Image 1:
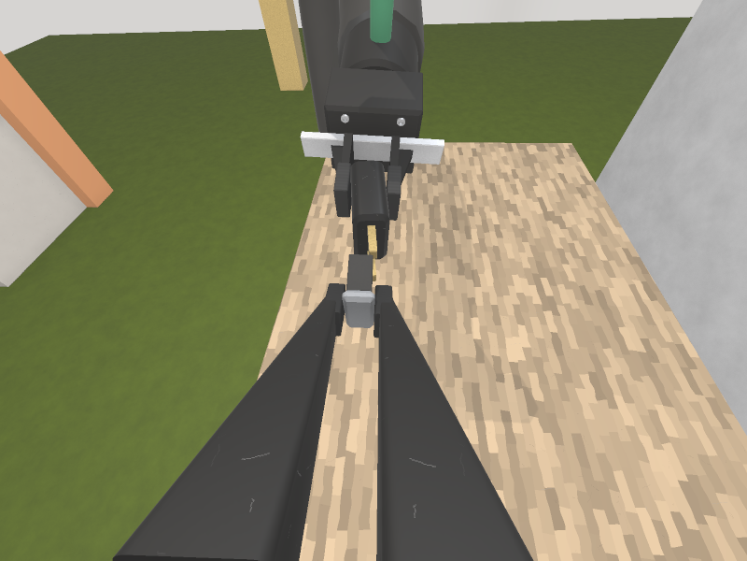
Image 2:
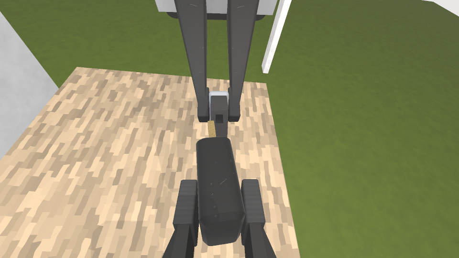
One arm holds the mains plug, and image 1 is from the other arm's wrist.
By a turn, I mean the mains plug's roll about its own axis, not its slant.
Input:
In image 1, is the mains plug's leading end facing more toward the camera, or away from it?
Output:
toward

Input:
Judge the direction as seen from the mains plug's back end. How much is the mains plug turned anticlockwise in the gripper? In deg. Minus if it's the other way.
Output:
0
